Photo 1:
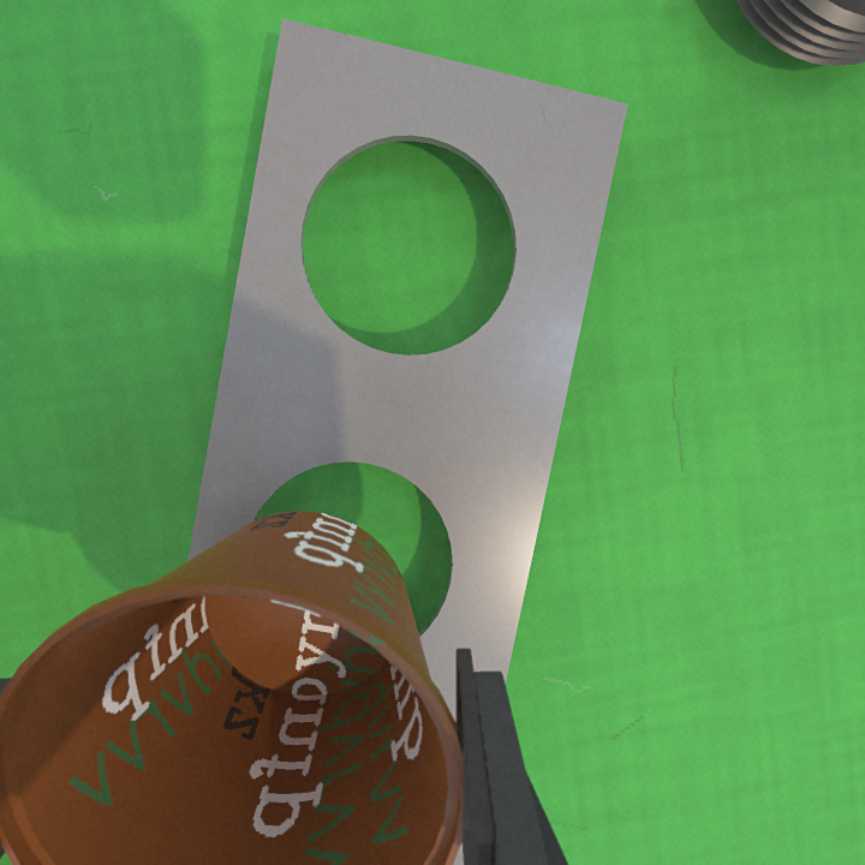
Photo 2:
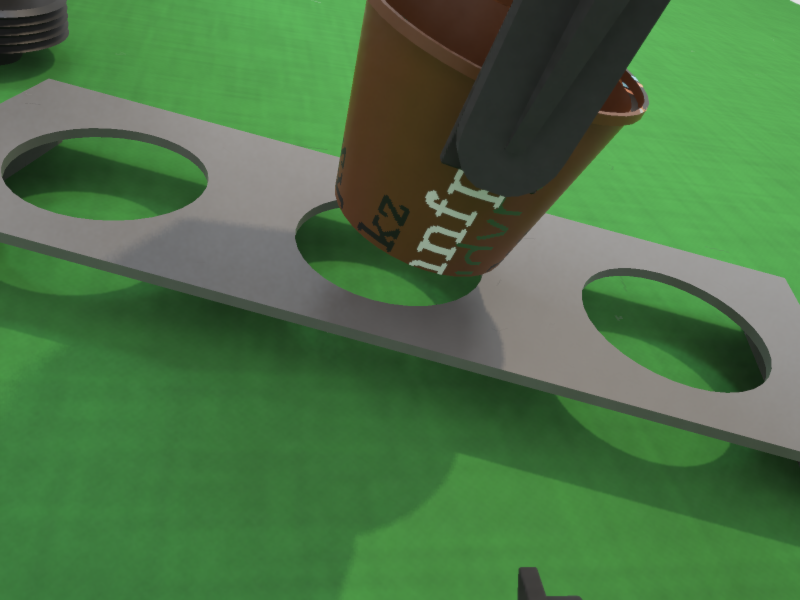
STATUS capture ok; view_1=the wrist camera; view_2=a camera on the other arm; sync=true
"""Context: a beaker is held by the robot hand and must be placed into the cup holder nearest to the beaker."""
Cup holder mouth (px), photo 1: [349, 565]
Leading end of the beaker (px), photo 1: [305, 607]
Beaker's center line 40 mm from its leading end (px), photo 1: [241, 770]
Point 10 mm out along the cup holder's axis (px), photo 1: [344, 579]
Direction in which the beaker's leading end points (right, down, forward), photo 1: [-0.01, -0.23, 0.97]
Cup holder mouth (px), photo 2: [391, 246]
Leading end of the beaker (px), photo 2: [421, 215]
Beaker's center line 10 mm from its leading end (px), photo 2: [439, 179]
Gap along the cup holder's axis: 14.3 mm
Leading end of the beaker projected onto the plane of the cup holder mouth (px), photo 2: [408, 266]
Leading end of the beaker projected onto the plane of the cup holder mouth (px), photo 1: [315, 583]

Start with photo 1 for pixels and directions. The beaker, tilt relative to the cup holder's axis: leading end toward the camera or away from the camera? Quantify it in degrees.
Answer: Toward, 10°

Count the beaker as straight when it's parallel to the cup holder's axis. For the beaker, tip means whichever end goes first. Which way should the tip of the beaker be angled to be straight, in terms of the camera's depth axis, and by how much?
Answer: Away from the camera, 10°

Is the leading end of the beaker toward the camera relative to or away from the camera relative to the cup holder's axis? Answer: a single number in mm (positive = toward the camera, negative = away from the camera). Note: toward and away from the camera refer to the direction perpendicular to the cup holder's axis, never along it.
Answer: -6.5

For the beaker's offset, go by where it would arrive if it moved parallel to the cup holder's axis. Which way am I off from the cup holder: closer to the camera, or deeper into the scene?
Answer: Deeper into the scene.

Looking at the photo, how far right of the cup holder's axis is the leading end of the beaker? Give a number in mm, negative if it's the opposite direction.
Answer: -5.8

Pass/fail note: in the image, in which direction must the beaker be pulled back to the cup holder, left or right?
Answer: Right

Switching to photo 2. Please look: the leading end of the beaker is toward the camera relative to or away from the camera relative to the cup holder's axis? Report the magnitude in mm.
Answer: Toward, 6.9 mm

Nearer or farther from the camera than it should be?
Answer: nearer
